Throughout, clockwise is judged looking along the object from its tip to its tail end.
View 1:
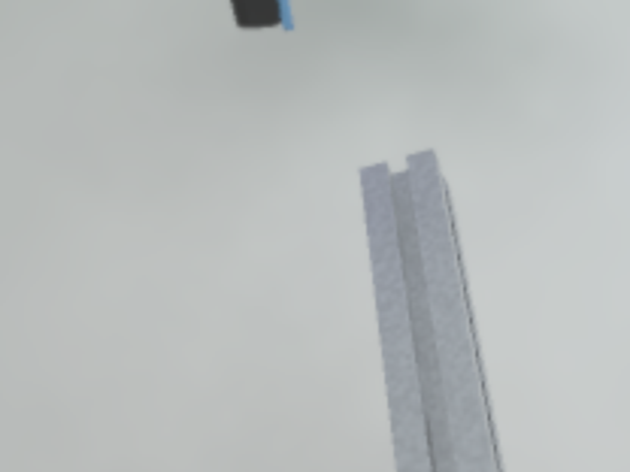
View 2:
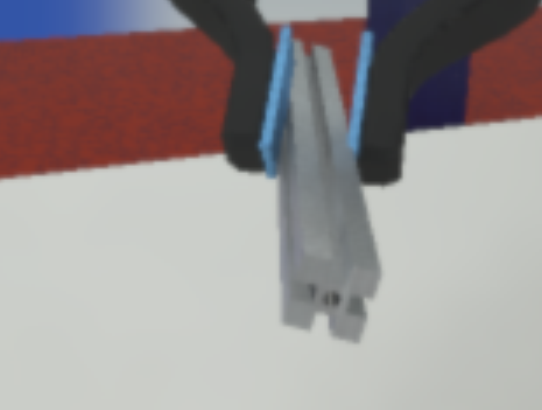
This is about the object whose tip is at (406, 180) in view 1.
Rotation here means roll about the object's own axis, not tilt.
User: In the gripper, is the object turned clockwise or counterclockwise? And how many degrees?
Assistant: 12° clockwise
